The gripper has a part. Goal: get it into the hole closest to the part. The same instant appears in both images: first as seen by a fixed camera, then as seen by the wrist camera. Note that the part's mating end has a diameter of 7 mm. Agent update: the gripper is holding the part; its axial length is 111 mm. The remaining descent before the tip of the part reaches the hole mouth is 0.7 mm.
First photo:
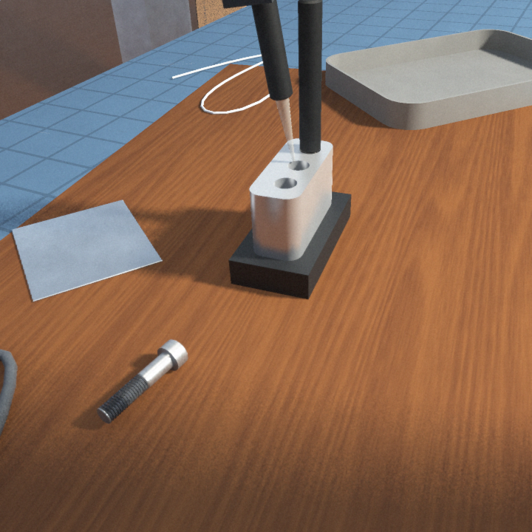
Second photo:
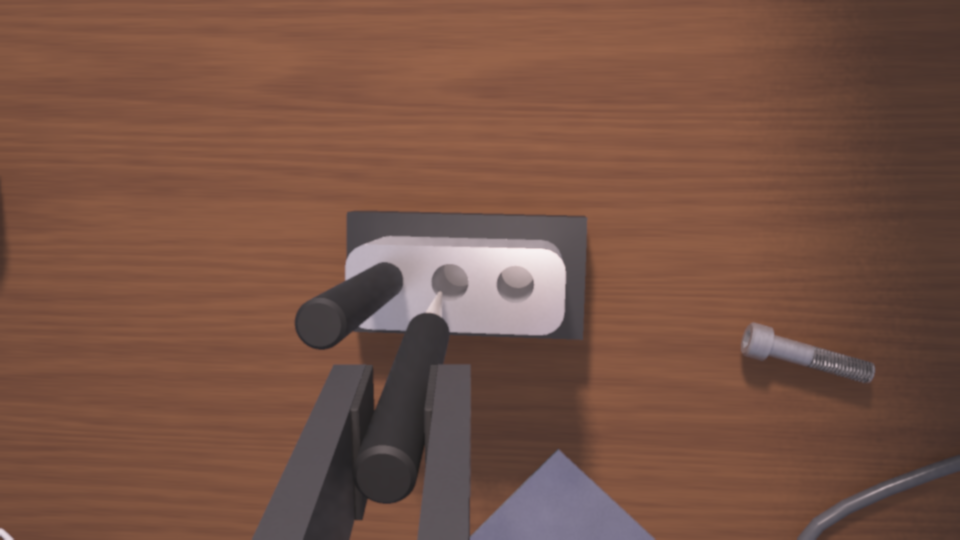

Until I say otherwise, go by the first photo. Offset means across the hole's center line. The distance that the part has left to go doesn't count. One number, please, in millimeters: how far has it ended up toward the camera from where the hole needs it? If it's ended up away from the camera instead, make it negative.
-3.8 mm
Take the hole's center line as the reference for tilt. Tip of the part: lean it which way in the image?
Left
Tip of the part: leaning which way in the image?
Right
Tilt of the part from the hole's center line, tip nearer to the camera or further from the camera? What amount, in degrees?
1° nearer
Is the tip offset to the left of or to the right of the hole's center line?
left
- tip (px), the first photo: x=293, y=161
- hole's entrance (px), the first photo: x=298, y=165
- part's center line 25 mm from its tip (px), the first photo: x=285, y=115
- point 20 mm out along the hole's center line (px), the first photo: x=297, y=129
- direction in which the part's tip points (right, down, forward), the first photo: [0.20, 0.80, 0.56]
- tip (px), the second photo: x=440, y=293
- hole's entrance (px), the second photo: x=449, y=282
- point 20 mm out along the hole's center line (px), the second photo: x=442, y=291
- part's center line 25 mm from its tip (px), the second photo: x=432, y=320
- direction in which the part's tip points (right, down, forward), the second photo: [0.05, -0.26, 0.96]
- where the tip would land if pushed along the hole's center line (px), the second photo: x=440, y=293
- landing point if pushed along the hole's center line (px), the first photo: x=293, y=162
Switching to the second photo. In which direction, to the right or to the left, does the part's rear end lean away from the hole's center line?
right
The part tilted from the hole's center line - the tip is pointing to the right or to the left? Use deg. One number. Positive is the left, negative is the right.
+2
